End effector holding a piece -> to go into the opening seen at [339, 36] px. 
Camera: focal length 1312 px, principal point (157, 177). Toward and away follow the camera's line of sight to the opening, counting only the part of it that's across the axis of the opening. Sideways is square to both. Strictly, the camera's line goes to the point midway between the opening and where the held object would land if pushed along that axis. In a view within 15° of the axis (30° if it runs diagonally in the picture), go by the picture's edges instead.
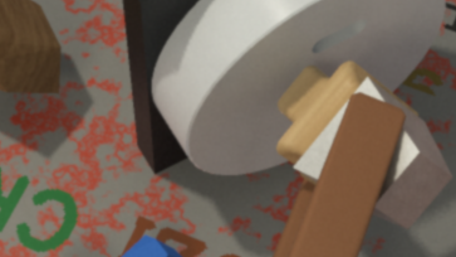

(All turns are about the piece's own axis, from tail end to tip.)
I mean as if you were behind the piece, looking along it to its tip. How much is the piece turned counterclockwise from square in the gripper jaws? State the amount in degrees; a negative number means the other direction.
30

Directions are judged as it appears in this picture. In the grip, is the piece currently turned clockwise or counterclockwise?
Counterclockwise
